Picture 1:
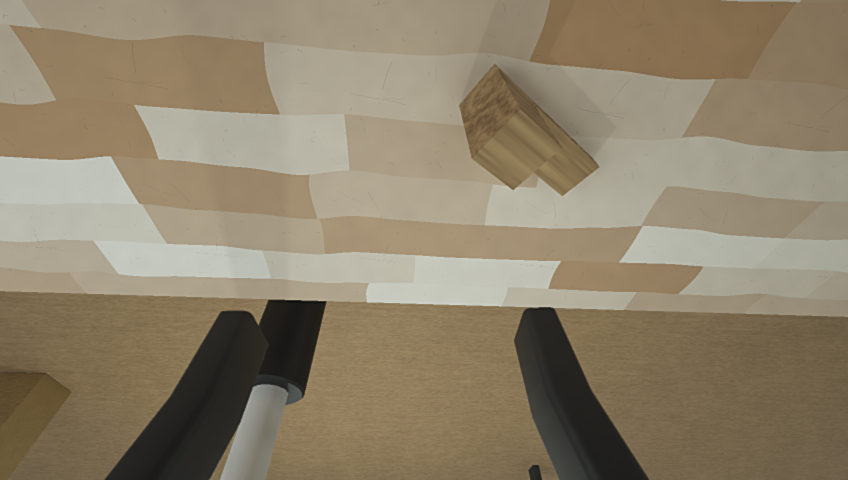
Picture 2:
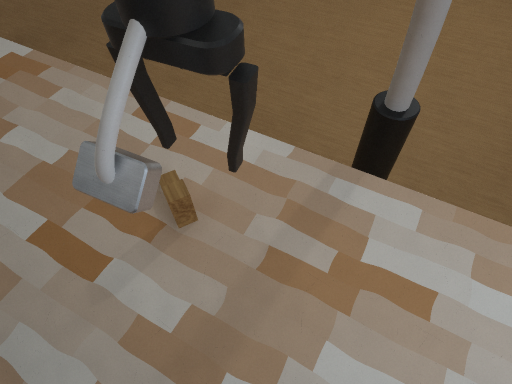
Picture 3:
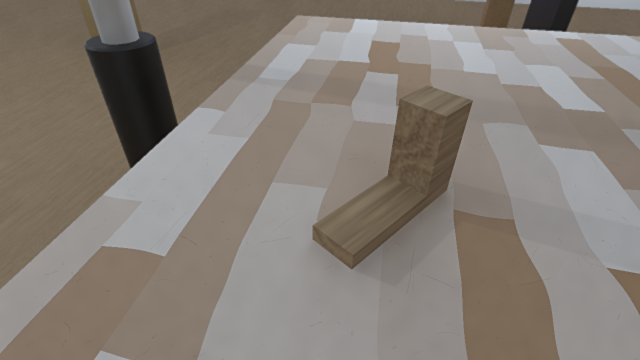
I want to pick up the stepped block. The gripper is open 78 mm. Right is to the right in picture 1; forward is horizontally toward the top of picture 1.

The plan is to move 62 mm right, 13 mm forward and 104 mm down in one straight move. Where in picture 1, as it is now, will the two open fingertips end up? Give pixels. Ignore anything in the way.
(446, 134) and (601, 134)

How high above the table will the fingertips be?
68 mm

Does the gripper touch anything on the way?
No

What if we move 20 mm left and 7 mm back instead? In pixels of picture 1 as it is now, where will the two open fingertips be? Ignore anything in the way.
(204, 343) and (452, 340)

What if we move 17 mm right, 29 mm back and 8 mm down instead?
(339, 352) and (545, 349)
